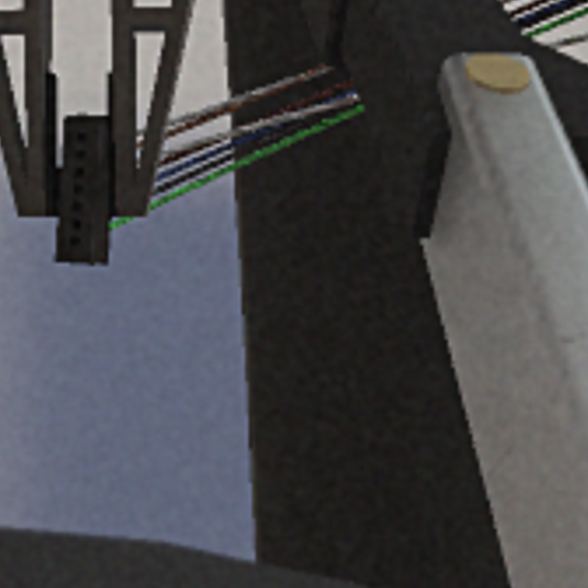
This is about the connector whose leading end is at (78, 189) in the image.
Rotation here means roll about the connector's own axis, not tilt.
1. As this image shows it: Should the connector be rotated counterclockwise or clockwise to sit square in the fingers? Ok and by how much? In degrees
counterclockwise, 4.5 degrees
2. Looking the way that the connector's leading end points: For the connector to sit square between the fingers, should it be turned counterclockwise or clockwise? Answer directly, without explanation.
clockwise
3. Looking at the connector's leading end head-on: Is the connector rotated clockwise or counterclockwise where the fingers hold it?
clockwise
